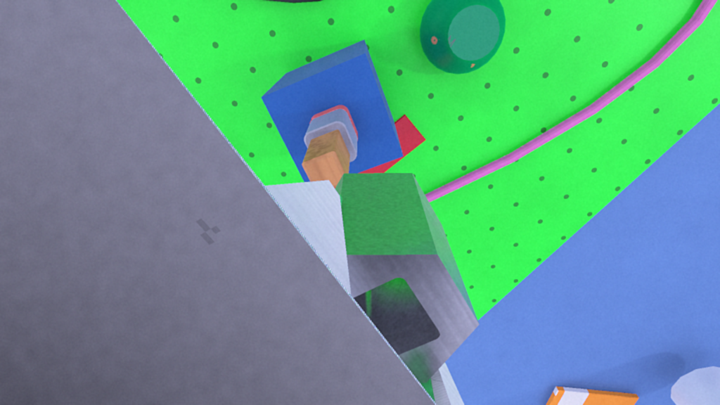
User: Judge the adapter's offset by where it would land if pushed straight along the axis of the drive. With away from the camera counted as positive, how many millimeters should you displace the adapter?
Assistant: 11 mm

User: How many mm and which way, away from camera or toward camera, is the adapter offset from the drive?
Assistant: 11 mm toward the camera.

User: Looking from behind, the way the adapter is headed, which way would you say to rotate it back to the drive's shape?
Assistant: Clockwise.

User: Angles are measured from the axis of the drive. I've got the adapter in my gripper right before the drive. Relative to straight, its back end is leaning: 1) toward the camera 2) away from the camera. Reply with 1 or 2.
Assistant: 1

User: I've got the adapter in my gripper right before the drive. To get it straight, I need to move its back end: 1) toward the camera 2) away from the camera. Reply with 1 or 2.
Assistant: 2

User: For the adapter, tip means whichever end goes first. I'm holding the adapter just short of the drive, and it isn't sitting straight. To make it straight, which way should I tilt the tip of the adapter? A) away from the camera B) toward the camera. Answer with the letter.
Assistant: B

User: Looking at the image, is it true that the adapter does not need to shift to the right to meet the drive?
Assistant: Yes

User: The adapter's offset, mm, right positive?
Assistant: 15 mm

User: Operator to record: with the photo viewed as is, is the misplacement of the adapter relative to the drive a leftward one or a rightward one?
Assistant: Rightward
